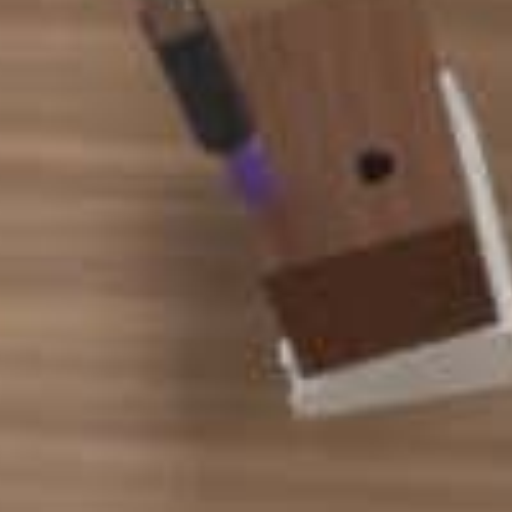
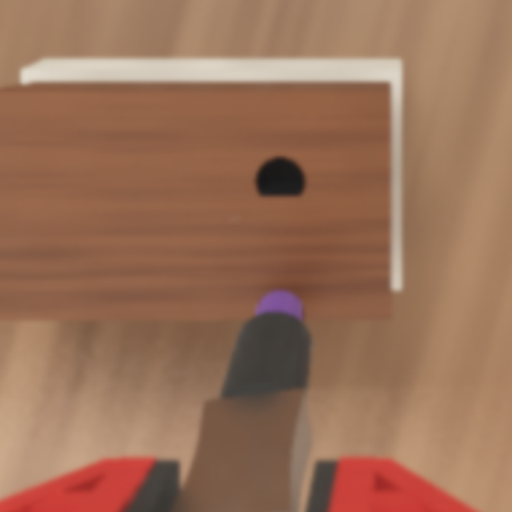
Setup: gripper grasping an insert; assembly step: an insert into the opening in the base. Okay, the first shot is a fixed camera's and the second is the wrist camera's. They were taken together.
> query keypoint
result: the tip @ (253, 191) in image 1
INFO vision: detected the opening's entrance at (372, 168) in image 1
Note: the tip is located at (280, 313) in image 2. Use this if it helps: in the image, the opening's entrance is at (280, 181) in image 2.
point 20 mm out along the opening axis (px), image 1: (335, 59)
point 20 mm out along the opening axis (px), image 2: (264, 209)
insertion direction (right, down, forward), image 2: [-0.02, -0.15, 0.99]
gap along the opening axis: 2 mm
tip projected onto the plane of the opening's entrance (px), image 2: (281, 309)
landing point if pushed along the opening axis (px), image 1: (256, 201)
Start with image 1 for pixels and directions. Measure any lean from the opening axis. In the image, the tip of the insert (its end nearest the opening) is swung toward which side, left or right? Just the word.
right
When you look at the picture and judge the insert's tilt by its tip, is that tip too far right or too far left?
The tip is too far right.
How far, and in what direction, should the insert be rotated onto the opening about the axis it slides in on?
6 degrees clockwise
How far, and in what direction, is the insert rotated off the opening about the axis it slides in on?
6 degrees counterclockwise
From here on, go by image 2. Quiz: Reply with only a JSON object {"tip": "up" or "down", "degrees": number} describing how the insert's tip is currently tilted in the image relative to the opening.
{"tip": "up", "degrees": 3}
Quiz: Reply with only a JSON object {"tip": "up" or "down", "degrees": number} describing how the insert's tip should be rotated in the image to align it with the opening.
{"tip": "down", "degrees": 3}
